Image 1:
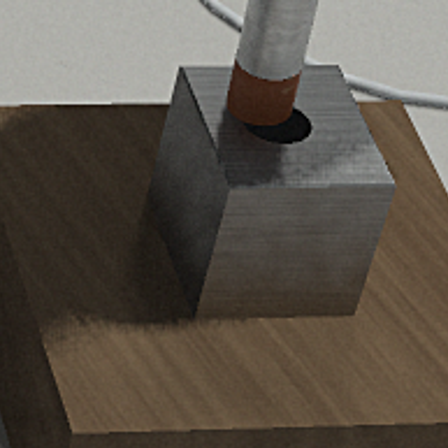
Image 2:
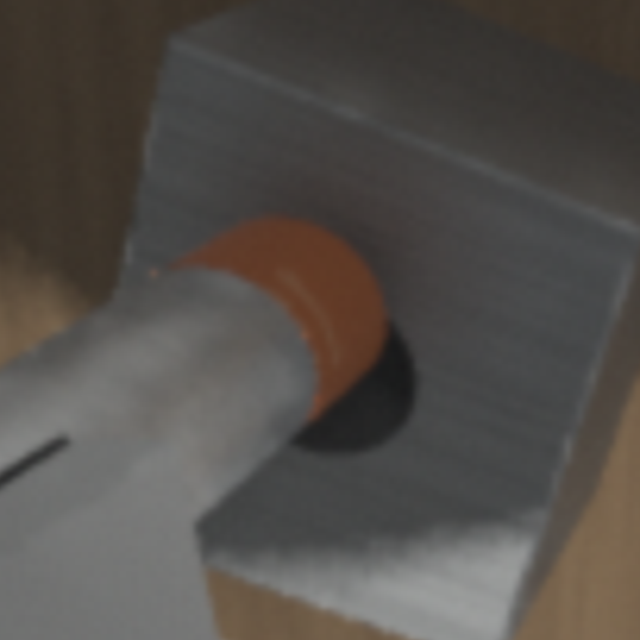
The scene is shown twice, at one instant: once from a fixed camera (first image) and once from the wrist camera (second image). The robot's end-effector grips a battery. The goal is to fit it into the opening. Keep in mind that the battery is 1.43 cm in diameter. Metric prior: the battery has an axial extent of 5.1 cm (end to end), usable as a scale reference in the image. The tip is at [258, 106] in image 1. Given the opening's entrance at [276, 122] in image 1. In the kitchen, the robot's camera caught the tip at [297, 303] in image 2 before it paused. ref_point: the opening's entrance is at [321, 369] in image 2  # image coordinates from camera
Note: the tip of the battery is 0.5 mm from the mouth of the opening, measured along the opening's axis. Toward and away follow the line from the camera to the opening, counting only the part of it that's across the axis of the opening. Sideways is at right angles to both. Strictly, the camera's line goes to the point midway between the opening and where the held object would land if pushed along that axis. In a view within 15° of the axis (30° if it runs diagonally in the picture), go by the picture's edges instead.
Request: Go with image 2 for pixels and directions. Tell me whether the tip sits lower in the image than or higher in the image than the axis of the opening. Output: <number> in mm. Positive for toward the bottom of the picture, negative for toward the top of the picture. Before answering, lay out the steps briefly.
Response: Tip at [297, 303], opening at [321, 369]
Gap along the axis ≈ 0.5 mm
Pushed straight in, it lands at [299, 301]
Its miss has a component of 65.3 px toward the top of the picture
Scale that way ≈ 13.51 px/mm
Offset = 65.3 / 13.51 = 4.8 mm
=> -4.8
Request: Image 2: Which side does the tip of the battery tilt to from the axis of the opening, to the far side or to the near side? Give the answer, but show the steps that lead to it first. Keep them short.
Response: Tip at [297, 303]
20 mm back along its center line: [159, 404]
If it were straight, that would be at [175, 404]
The difference has a component of 10.8 px to the far side
At about 12.71 px/mm, that's 10.8 / 12.71 = 0.8 mm
Its tail end leans asin(0.8 / 20) = 2° that way, so its tip points to the near side
=> Near side
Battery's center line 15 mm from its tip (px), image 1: [271, 49]
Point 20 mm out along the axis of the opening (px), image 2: [206, 477]
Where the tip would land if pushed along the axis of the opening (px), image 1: [258, 108]
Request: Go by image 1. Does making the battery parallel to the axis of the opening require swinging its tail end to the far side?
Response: Yes
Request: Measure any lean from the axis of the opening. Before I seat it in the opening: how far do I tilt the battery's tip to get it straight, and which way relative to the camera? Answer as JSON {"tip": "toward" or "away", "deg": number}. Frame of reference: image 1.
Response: {"tip": "toward", "deg": 2}
